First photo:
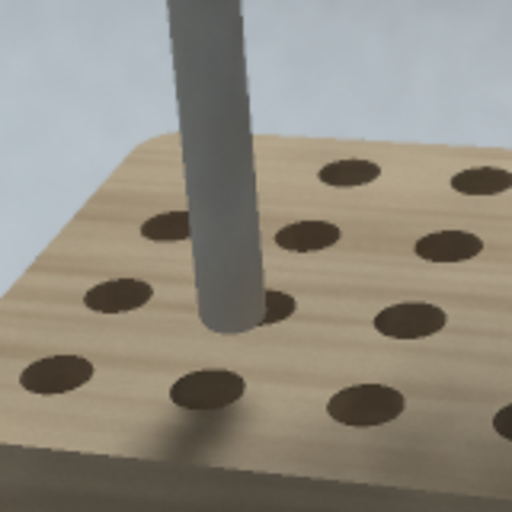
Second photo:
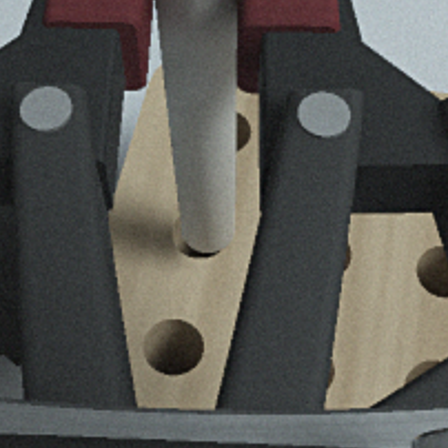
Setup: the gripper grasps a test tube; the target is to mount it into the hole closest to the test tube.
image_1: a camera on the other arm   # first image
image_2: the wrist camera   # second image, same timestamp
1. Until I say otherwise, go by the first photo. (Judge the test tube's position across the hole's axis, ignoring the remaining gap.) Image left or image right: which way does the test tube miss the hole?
Image right
